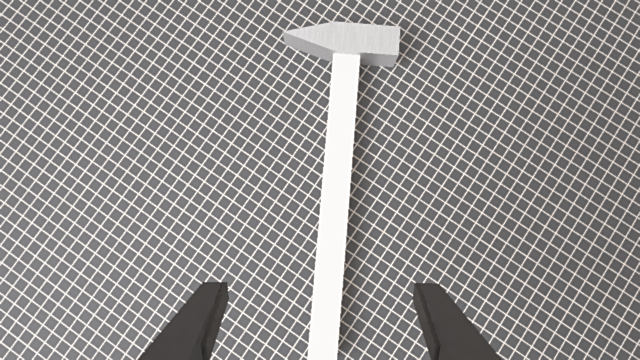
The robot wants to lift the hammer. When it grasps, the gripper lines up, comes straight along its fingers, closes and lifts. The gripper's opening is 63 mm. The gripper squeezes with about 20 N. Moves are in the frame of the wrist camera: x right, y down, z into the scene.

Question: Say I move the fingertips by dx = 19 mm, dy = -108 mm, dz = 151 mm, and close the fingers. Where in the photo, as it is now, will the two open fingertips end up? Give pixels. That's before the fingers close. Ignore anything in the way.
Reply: [303, 80] and [391, 81]

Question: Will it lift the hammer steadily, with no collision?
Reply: Yes

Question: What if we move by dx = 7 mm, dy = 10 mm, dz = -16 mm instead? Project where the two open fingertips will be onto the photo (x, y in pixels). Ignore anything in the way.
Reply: [239, 337] and [448, 338]

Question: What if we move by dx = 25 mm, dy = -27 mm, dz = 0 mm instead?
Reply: [302, 210] and [487, 211]
